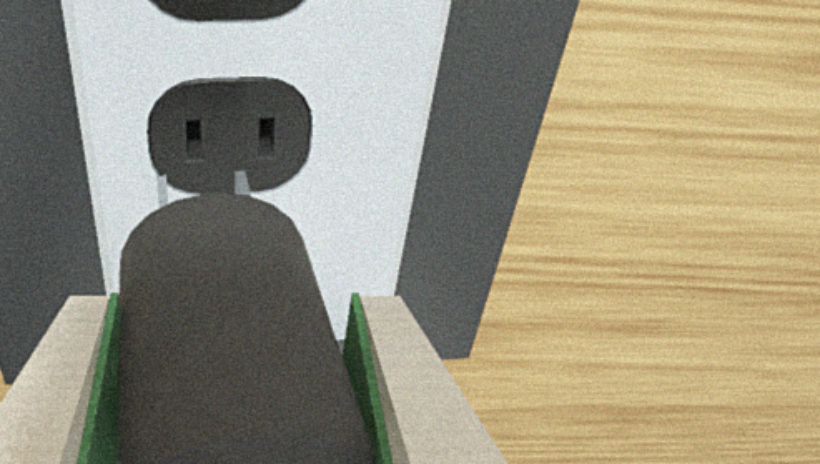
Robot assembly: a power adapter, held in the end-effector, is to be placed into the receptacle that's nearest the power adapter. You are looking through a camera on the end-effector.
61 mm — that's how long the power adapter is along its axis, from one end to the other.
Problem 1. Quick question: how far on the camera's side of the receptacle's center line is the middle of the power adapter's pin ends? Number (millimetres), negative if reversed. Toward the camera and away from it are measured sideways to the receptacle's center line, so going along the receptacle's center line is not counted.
-1.9

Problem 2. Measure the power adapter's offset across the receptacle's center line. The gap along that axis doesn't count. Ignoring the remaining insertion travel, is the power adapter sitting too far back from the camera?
Yes.

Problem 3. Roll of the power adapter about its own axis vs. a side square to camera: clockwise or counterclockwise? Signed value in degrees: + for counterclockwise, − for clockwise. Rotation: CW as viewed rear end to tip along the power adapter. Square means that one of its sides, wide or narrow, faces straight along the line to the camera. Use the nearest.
-6

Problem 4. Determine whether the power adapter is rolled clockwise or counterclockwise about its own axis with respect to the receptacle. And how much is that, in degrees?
0°

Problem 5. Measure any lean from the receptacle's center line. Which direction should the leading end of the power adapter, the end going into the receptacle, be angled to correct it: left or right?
right

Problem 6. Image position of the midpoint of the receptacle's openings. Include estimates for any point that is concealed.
x=230, y=140

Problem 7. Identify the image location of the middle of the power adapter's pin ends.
x=201, y=188

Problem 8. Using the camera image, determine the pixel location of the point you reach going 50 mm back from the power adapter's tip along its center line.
x=240, y=437

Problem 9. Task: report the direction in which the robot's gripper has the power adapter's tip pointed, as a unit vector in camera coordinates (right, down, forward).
[-0.12, -0.63, 0.76]

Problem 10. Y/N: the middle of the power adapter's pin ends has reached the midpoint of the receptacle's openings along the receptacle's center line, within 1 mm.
No

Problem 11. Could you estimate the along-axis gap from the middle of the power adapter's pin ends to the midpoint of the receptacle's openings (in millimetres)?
11.5 mm

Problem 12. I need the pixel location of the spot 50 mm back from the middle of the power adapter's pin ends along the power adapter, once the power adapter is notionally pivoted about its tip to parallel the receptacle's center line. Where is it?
x=220, y=438

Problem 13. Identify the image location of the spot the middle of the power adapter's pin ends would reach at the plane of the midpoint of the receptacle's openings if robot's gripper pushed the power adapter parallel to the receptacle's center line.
x=198, y=153
